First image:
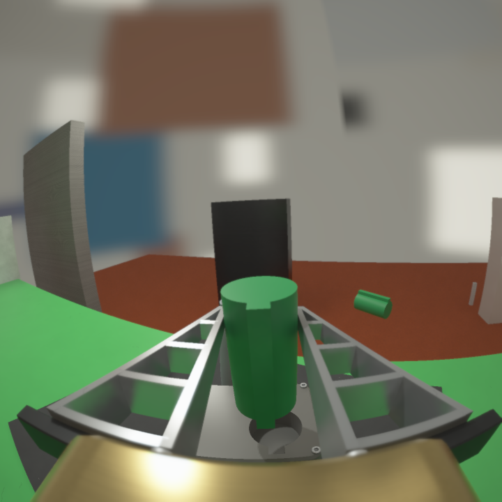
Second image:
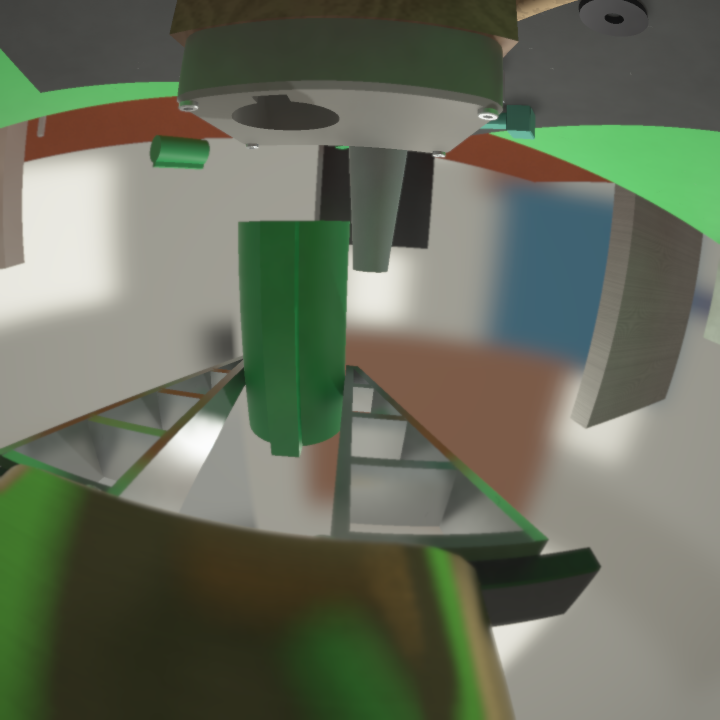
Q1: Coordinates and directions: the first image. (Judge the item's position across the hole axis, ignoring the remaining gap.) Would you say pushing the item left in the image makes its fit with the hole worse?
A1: Yes
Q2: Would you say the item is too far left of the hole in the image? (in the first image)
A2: Yes
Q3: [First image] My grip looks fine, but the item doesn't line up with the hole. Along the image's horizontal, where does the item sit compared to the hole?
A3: To the left of it.
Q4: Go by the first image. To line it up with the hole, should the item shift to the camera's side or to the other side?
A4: the other side
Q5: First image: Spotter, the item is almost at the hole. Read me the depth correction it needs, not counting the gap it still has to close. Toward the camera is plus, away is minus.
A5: -6.3 mm
